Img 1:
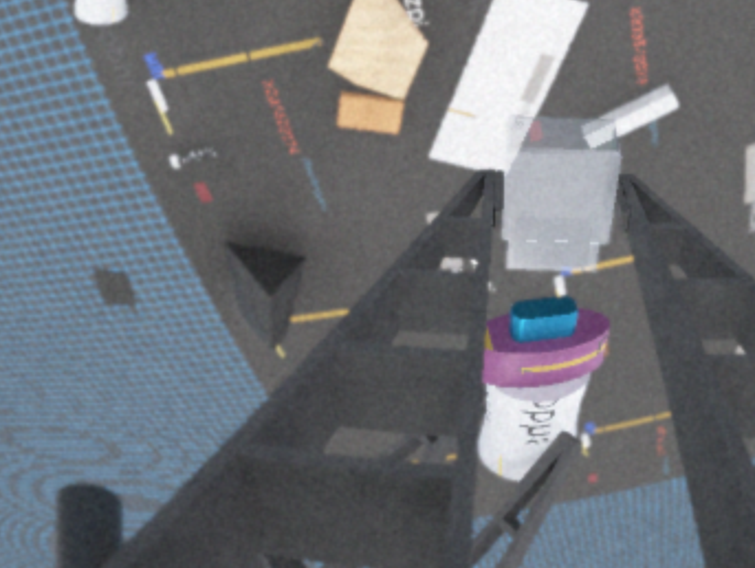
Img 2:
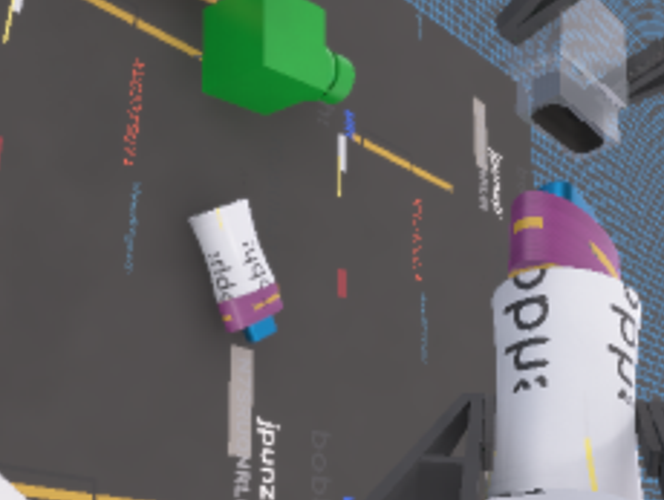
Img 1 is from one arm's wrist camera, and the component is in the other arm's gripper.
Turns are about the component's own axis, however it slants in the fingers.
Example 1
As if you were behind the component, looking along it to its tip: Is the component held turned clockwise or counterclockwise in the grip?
counterclockwise
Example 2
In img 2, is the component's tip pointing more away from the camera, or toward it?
away
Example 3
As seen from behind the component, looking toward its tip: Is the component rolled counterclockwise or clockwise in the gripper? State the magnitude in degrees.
28.0° counterclockwise
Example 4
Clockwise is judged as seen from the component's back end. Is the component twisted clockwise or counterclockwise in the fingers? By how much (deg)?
28.0° counterclockwise
